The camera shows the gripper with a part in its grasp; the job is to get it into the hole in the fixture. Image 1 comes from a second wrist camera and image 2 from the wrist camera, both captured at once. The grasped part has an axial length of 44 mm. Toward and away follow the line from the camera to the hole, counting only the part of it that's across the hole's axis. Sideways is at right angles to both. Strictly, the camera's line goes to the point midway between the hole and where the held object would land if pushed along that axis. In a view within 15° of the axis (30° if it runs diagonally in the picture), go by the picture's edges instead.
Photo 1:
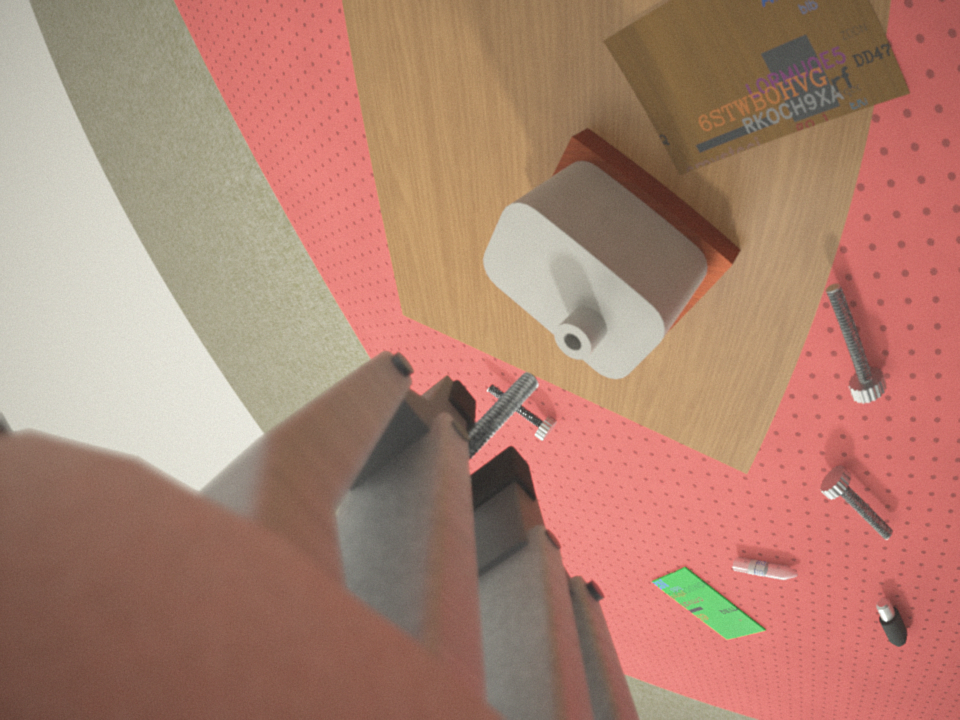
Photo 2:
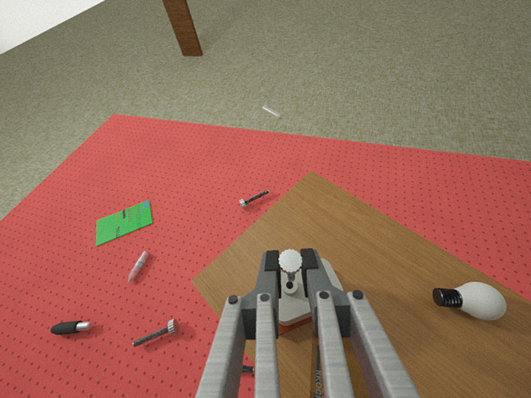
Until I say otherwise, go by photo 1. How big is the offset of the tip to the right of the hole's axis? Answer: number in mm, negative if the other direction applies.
-2

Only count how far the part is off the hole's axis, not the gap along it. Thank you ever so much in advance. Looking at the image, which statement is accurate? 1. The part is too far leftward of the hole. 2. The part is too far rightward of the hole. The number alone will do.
1

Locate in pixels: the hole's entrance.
[572, 342]

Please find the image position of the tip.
[530, 379]

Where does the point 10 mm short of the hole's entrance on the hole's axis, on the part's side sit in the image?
[555, 360]

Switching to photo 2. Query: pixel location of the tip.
[291, 278]

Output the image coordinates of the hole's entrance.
[289, 285]

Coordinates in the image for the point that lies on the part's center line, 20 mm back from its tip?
[290, 271]

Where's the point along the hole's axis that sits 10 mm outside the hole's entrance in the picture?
[289, 282]

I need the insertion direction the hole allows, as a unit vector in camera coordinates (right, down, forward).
[0.11, 0.56, 0.82]

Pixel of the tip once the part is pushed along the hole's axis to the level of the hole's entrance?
[291, 284]

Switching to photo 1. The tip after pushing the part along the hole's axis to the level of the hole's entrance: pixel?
[569, 338]

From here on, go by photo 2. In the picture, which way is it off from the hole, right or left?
right

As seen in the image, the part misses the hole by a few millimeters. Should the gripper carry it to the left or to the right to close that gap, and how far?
To the left, 2 mm
